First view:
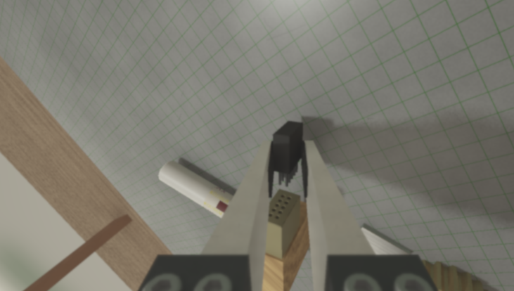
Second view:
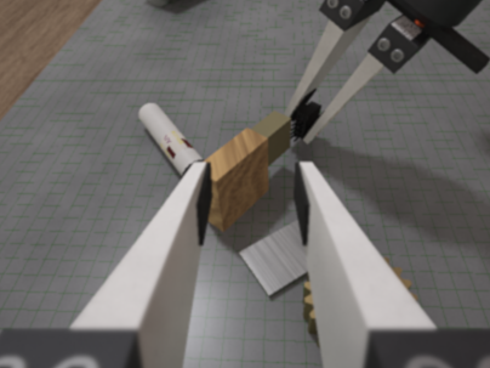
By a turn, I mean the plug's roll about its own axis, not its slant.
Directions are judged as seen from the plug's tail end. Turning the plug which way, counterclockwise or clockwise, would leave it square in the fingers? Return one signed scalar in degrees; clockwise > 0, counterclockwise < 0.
-22

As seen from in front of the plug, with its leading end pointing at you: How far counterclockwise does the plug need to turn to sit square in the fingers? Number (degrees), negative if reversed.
-22
